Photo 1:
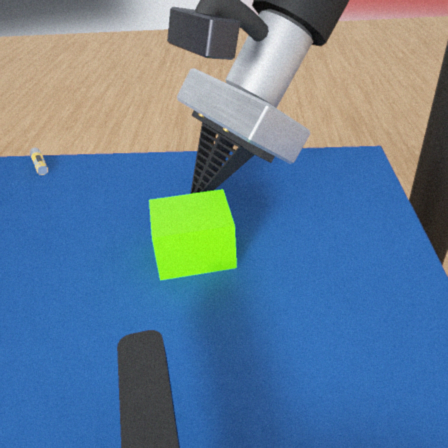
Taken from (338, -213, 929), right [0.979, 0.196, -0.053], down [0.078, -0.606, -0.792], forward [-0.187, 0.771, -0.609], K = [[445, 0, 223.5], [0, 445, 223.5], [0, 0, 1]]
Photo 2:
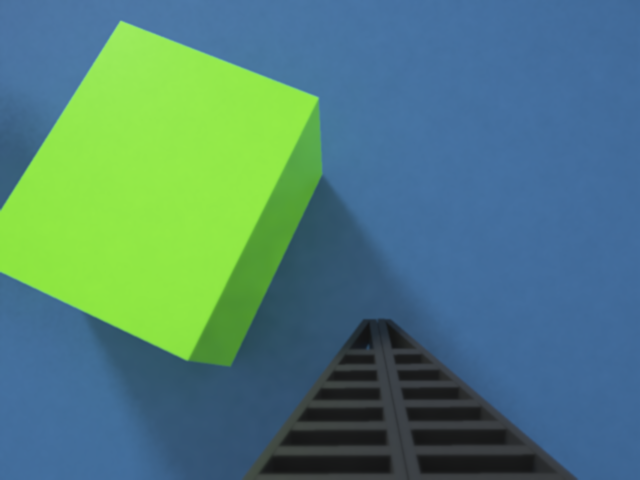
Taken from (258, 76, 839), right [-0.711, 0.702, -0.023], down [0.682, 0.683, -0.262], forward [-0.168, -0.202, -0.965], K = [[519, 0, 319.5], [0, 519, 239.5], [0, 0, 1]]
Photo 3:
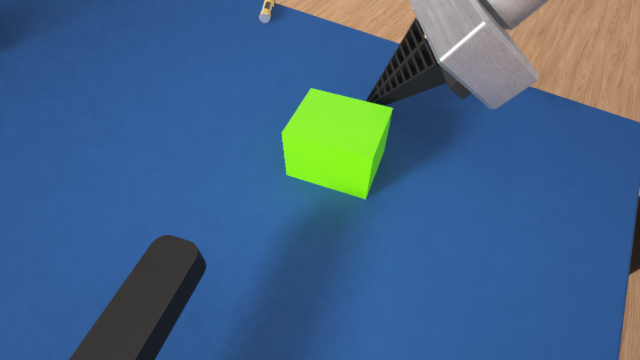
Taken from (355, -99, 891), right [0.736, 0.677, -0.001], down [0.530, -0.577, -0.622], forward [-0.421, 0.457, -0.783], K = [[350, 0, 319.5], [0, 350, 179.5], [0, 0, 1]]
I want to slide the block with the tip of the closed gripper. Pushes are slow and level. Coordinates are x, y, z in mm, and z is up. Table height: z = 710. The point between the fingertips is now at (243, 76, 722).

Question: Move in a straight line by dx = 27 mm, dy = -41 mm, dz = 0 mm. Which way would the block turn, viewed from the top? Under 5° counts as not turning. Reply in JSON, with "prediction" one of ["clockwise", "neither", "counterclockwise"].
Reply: {"prediction": "clockwise"}

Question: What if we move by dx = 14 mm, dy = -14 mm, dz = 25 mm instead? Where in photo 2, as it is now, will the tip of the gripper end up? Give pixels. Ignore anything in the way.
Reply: (276, 313)

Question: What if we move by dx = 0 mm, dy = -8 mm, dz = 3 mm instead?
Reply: (351, 303)

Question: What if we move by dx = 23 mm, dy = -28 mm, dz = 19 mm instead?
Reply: (195, 302)

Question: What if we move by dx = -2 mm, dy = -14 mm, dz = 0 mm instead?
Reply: (339, 278)
